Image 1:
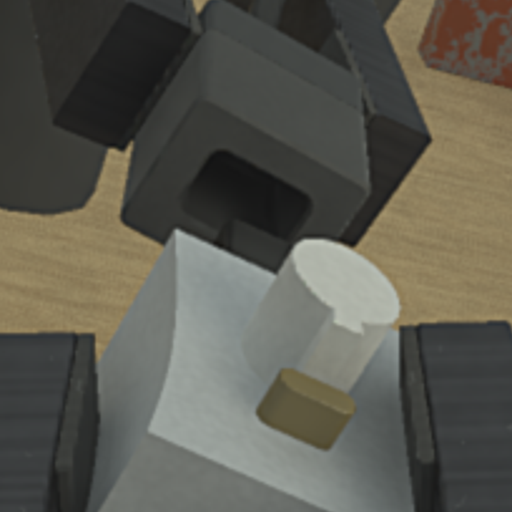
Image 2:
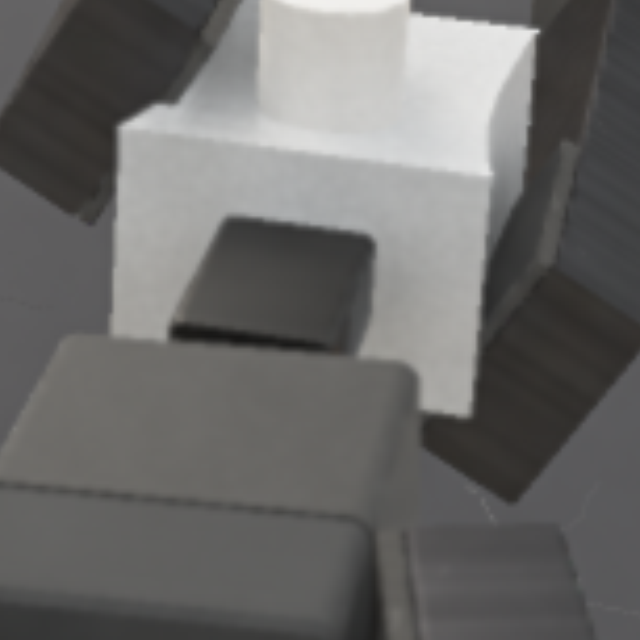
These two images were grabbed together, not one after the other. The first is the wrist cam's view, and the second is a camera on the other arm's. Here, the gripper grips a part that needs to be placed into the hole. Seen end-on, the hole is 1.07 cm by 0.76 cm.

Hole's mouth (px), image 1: (244, 205)
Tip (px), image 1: (259, 263)
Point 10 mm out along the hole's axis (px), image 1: (241, 262)
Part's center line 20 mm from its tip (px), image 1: (252, 406)
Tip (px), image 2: (247, 381)
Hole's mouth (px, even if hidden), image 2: (241, 479)
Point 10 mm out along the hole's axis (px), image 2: (278, 385)
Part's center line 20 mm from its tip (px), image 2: (313, 231)
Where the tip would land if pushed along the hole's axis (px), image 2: (211, 468)
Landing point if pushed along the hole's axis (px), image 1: (261, 210)

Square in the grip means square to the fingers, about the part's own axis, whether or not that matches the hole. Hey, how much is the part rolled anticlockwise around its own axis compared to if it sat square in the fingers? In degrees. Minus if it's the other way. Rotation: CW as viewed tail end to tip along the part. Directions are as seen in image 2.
-29

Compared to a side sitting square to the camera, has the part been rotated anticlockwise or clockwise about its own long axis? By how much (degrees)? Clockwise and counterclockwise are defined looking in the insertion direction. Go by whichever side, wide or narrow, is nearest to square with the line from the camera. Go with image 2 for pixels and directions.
18° clockwise

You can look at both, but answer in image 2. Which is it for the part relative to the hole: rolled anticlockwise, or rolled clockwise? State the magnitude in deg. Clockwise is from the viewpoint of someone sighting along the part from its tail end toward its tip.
4° anticlockwise

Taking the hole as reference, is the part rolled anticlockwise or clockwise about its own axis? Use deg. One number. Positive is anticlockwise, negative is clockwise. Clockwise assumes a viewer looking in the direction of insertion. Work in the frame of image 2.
+4

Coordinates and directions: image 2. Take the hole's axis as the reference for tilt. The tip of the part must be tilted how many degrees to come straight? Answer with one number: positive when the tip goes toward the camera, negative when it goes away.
-2°

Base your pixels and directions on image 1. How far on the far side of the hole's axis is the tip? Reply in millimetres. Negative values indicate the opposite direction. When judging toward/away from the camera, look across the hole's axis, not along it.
+0.4

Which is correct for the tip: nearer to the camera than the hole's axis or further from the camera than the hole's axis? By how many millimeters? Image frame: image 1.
0.4 mm further
